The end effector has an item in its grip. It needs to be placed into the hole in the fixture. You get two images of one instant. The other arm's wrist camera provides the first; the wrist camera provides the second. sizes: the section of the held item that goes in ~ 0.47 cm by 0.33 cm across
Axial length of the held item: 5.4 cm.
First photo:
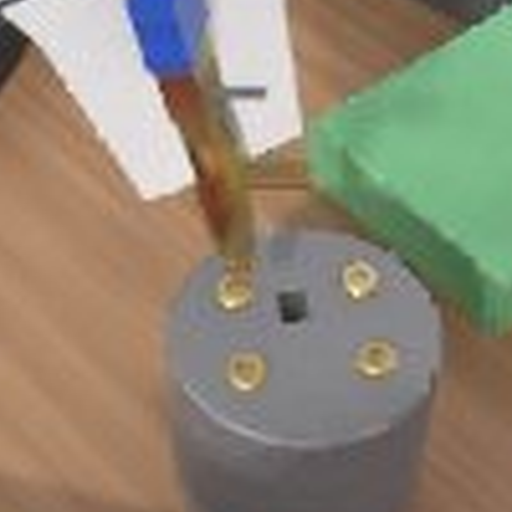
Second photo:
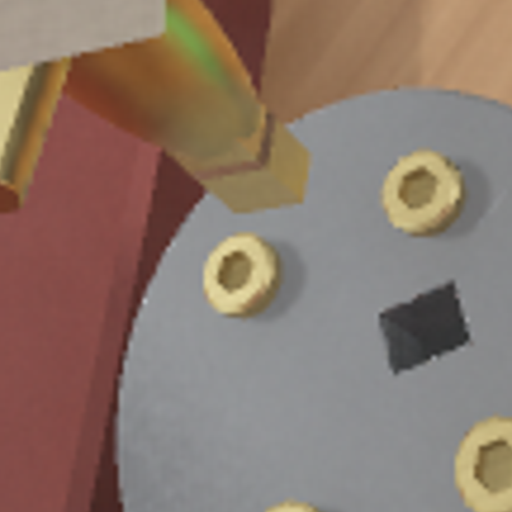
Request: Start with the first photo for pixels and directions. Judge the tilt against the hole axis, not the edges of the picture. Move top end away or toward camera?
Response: away
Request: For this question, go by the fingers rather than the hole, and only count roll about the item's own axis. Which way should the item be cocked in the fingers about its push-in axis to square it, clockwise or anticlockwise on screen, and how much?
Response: anticlockwise, 32°
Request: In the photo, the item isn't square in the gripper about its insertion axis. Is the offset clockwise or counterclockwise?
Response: Clockwise
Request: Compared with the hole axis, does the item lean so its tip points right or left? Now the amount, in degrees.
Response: right, 10°
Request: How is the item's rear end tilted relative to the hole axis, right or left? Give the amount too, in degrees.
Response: left, 10°
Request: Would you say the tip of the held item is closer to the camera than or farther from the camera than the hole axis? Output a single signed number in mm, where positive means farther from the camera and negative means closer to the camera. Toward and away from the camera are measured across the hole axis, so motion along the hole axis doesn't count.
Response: -4.0
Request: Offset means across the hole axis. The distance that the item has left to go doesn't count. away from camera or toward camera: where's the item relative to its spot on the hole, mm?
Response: toward camera, 4.0 mm
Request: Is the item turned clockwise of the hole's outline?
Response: Yes.
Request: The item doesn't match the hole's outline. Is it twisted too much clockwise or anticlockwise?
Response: clockwise
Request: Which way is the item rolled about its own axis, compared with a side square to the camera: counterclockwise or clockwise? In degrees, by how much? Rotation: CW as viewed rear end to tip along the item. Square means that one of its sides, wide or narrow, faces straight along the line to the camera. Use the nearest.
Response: Can't tell exactly from this view: somewhere between 62° clockwise and 17° clockwise. I'd look again from closer, or from another side.
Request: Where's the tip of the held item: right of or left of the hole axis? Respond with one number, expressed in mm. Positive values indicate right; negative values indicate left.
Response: -6.5
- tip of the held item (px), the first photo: (246, 275)
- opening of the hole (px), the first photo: (293, 305)
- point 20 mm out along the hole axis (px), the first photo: (297, 210)
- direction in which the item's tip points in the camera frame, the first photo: [0.25, 0.61, 0.76]
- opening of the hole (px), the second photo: (423, 327)
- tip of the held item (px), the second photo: (275, 185)
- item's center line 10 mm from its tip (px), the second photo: (180, 95)
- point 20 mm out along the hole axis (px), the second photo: (265, 224)
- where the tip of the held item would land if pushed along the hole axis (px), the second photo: (357, 243)
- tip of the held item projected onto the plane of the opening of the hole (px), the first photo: (246, 326)
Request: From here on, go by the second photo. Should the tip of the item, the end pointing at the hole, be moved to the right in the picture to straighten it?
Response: No
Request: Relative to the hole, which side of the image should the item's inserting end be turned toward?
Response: Left
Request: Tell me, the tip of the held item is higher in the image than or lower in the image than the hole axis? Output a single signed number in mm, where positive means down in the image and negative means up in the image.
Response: -6.0
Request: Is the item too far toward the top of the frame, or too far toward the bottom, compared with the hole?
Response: Too far toward the top
